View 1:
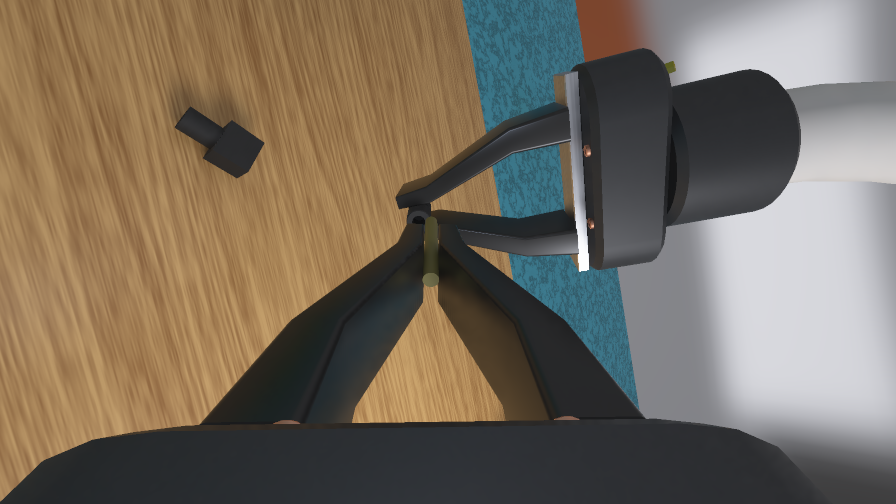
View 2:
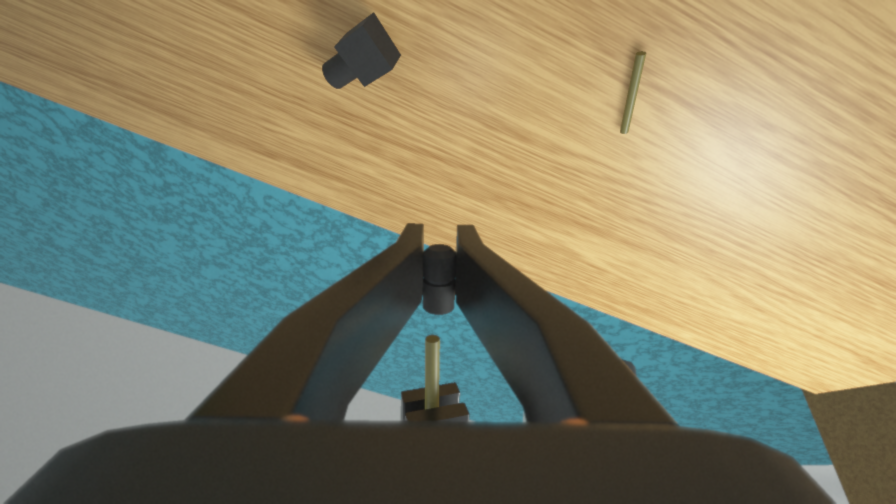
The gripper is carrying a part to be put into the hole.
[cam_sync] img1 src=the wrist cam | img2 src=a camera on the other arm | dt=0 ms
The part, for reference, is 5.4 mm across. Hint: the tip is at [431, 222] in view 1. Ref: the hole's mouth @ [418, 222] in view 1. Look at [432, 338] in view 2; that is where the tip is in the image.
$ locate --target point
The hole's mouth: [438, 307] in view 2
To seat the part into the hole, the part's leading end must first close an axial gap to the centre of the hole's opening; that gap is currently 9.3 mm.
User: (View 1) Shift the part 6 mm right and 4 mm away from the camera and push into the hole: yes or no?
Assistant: No. That move goes the wrong way. Shift the part 6 mm left and 4 mm away from the camera. Then slide it straight in.
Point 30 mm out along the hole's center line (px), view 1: [416, 248]
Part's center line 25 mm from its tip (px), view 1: [431, 246]
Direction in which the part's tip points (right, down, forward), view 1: [-0.04, -0.45, 0.89]
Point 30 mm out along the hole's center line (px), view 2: [437, 372]
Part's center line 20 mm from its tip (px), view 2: [432, 382]
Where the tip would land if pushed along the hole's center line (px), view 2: [432, 316]
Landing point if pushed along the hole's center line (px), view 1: [431, 215]
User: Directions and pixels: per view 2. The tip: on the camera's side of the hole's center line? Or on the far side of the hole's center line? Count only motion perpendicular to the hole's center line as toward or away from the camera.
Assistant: Camera's side
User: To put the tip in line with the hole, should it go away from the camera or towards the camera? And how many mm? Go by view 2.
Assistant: 7 mm away
